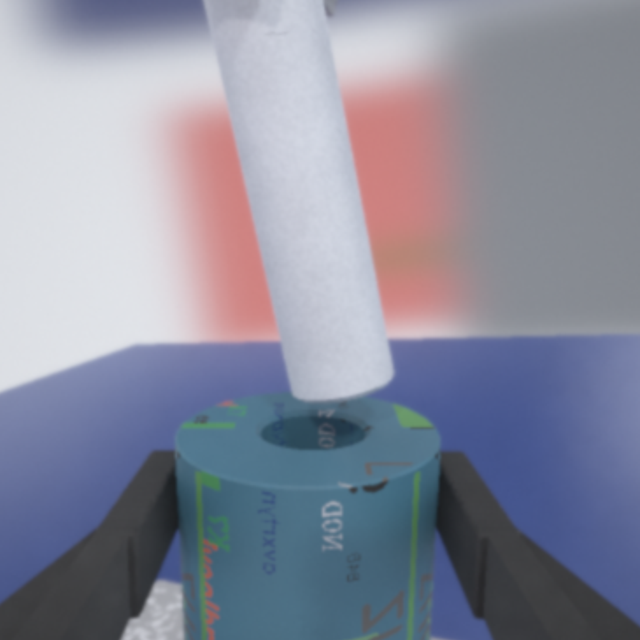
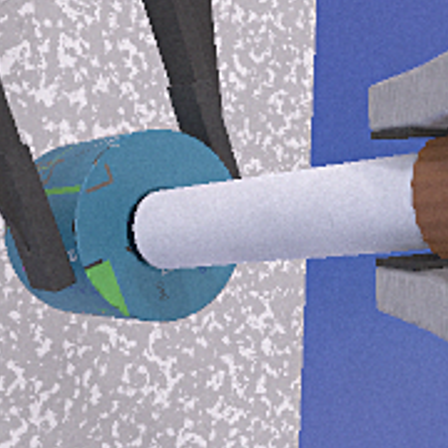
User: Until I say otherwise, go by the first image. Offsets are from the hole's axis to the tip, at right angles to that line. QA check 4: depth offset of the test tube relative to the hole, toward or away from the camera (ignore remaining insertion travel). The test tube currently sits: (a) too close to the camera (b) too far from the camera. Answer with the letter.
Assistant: a
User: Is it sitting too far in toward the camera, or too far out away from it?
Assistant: Too far in toward the camera
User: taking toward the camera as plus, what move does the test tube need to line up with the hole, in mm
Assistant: -2 mm
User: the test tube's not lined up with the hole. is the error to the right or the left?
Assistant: to the right
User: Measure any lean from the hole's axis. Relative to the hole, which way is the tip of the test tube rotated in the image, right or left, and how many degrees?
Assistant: Right, 12.3 degrees
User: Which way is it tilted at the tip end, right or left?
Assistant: right
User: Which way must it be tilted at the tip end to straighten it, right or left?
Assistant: left
